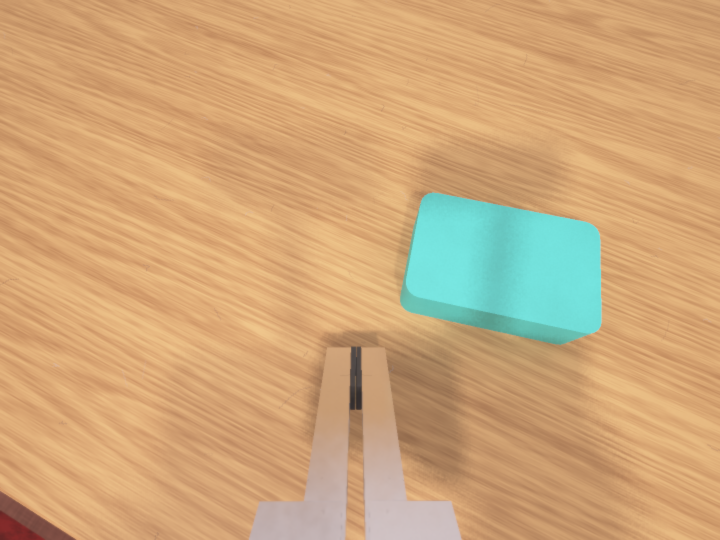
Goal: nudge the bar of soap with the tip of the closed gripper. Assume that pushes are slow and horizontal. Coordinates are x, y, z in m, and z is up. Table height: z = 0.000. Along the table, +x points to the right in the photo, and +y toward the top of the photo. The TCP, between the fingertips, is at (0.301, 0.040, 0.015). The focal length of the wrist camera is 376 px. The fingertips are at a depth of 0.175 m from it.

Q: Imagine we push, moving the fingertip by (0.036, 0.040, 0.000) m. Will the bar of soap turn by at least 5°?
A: Yes

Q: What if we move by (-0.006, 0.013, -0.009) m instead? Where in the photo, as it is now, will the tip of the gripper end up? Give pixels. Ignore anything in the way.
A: (344, 333)

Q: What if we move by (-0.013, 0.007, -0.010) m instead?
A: (330, 345)
